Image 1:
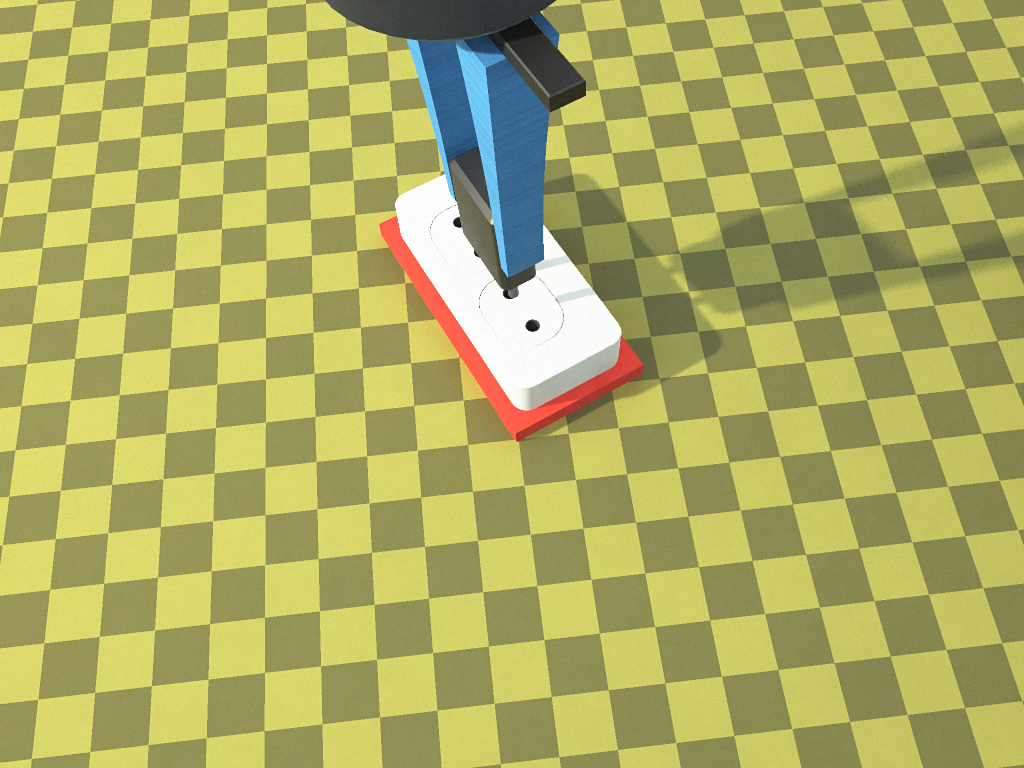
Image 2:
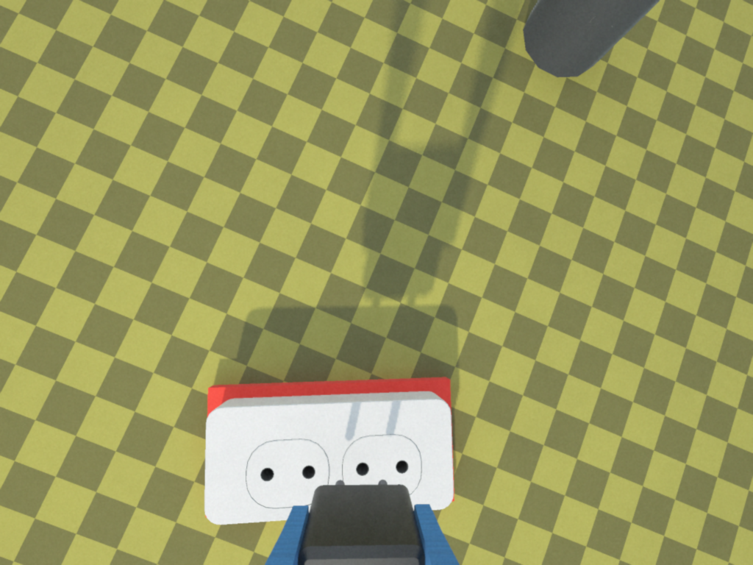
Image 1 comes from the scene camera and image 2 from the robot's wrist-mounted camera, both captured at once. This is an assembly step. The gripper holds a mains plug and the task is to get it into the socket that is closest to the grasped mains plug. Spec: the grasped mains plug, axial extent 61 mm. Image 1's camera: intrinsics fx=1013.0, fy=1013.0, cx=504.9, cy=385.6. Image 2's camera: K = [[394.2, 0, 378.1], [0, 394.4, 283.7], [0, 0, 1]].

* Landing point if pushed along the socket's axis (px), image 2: (360, 474)
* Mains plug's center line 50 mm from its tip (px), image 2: (361, 555)
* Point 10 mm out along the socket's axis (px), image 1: (520, 296)
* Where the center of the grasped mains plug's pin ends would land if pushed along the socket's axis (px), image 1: (503, 293)
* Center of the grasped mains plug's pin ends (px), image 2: (361, 484)
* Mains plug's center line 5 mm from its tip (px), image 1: (501, 271)
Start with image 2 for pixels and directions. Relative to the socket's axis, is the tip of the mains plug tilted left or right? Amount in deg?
Right, 3°
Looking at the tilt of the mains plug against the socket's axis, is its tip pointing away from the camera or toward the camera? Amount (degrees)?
Toward, 2°
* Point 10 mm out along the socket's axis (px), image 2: (384, 476)
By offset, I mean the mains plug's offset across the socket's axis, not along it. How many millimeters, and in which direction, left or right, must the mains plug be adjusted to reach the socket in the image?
10.9 mm, right
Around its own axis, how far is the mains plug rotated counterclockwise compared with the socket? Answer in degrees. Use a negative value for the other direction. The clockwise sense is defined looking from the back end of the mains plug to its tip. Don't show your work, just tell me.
-2
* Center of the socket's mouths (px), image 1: (521, 309)
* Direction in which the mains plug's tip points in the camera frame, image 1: [0.09, 0.50, 0.86]
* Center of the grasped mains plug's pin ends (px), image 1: (502, 278)
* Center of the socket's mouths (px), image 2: (382, 467)
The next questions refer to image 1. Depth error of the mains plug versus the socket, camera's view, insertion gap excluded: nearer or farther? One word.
farther
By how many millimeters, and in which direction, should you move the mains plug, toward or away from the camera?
8.3 mm toward the camera
